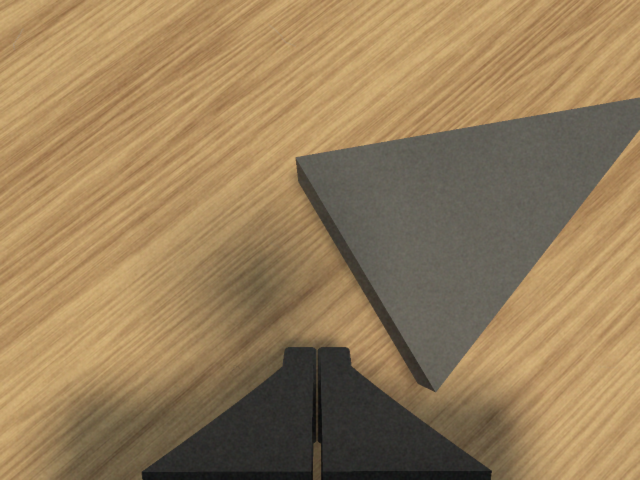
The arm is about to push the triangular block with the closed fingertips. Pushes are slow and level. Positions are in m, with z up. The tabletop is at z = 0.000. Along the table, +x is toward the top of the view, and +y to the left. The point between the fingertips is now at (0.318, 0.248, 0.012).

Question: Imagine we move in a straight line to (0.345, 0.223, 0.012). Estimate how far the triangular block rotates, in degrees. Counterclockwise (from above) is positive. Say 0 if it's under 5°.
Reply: 0

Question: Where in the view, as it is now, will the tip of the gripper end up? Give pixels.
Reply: (402, 279)
